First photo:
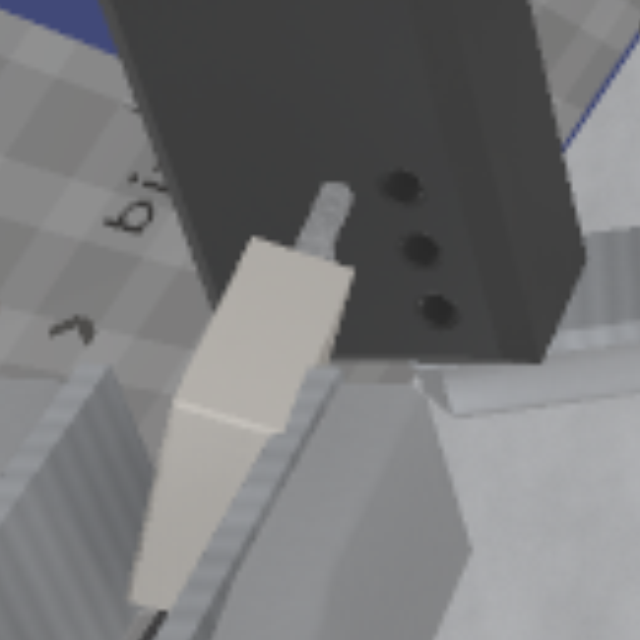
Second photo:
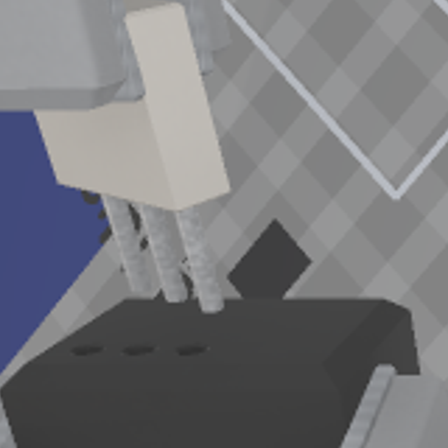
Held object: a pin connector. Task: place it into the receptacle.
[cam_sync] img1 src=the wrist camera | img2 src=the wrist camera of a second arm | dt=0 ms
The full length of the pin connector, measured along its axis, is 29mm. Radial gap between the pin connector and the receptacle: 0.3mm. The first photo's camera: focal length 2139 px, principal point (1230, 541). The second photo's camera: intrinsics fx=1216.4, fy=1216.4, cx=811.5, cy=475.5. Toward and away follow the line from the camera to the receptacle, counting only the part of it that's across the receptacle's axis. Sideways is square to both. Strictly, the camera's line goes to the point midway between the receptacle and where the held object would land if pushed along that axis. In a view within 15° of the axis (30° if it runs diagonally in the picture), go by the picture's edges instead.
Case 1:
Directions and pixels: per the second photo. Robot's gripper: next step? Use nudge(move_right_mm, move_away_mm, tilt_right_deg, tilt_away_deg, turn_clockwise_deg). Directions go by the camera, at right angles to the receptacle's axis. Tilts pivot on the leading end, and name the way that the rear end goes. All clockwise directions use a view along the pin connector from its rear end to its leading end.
nudge(-4.3, -3.5, 2, 5, -26)

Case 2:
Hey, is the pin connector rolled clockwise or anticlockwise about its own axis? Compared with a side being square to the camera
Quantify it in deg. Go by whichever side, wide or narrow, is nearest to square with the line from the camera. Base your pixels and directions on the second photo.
anticlockwise, 34°

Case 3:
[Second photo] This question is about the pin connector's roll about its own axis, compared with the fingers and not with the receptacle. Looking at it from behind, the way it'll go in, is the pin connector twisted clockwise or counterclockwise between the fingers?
clockwise

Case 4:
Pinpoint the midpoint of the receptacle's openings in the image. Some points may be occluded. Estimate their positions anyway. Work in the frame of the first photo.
(419, 252)

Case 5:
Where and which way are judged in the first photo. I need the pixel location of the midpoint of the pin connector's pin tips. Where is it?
(320, 253)

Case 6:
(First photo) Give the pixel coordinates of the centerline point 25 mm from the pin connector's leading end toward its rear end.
(219, 483)

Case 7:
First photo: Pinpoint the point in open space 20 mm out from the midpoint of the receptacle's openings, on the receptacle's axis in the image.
(323, 427)

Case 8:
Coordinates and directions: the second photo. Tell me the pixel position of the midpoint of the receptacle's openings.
(139, 349)

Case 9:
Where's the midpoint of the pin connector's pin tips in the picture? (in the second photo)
(176, 298)

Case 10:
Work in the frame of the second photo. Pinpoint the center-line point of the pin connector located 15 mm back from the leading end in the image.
(133, 151)

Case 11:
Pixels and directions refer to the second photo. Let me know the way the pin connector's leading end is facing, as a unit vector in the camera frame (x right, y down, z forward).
[-0.01, 0.84, 0.54]

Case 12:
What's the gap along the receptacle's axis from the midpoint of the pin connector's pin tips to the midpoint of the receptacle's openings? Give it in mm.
3.5 mm

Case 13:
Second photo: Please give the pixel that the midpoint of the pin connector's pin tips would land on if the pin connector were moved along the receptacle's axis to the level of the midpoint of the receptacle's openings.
(185, 330)

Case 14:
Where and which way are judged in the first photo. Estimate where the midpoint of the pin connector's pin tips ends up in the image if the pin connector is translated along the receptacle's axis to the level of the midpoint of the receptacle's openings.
(337, 226)

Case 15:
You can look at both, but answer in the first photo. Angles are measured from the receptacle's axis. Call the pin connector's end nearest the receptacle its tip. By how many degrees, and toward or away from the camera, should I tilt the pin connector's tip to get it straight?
4 degrees, toward the camera.

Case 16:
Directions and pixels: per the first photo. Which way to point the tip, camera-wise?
Toward the camera.
